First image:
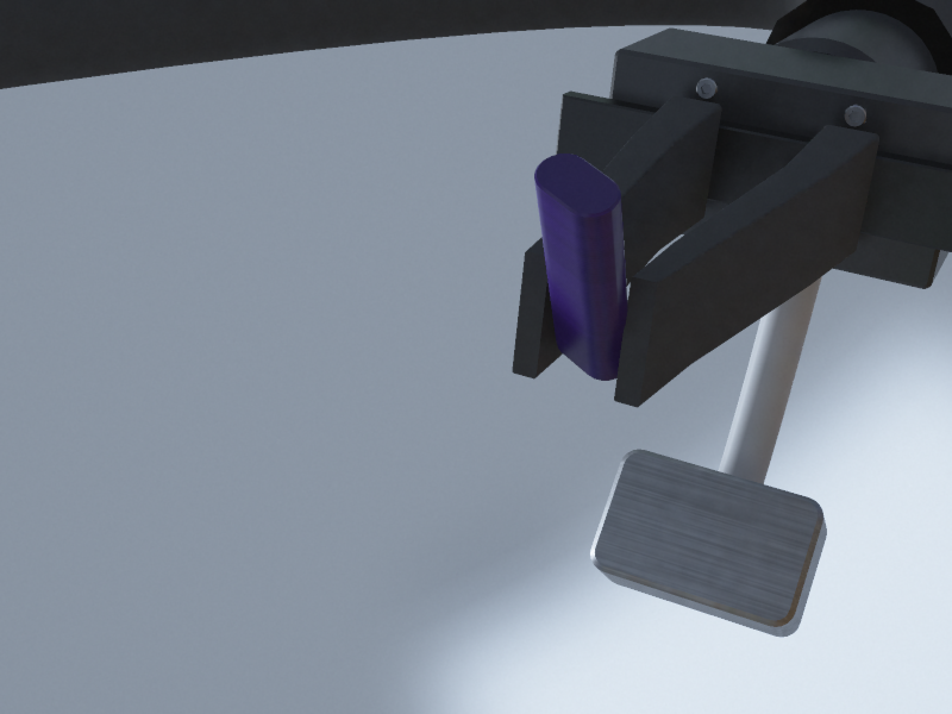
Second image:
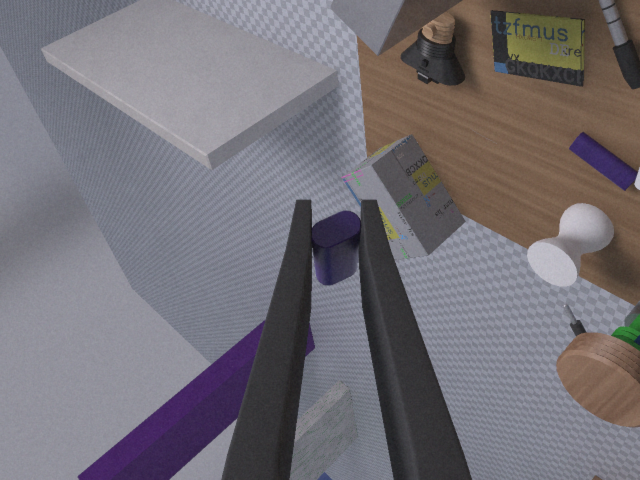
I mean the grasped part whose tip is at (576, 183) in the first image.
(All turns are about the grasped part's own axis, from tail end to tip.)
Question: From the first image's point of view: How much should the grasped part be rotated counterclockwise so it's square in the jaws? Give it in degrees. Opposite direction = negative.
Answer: +26

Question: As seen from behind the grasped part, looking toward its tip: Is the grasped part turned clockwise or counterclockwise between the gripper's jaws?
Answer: Counterclockwise
